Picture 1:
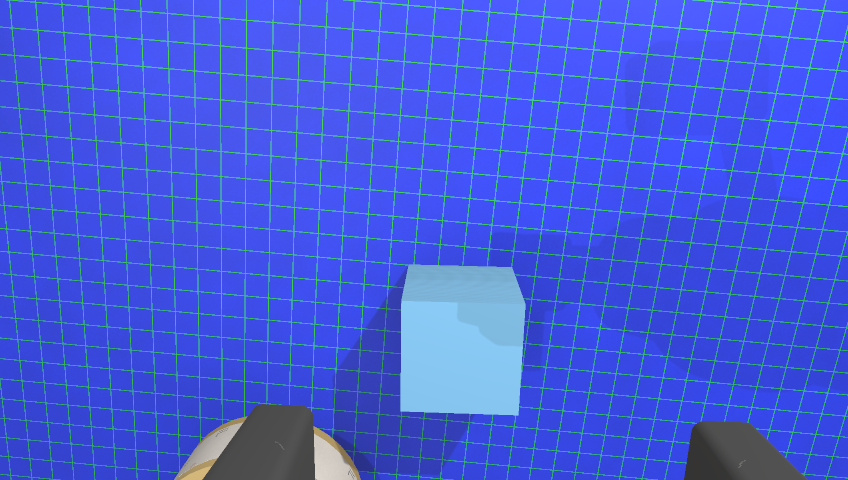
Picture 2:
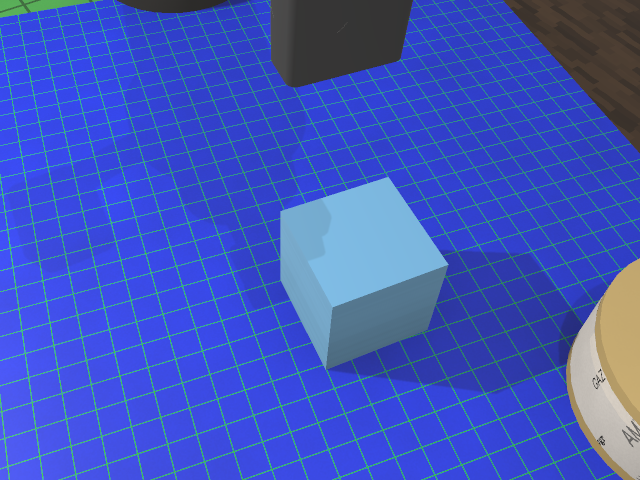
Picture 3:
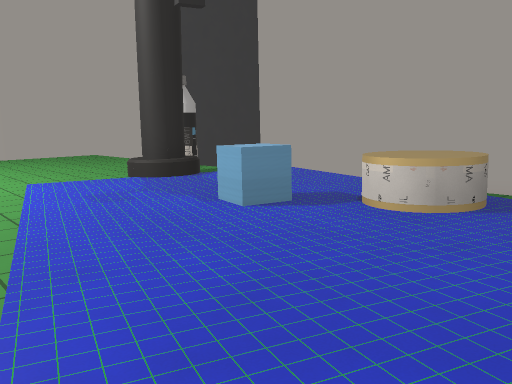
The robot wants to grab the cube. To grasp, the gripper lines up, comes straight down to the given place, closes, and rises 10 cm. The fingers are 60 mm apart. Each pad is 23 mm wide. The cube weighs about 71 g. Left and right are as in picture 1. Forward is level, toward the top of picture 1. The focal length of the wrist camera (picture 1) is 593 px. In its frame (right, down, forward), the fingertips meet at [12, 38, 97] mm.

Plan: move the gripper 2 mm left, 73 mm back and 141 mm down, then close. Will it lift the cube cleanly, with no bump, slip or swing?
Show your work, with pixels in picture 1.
Open fingertips: [389, 408] and [531, 414]
Their height above the table: 10 mm
Way in: clear.
Between the pads: nothing. They close 7 mm to the side of it.
Answer: No
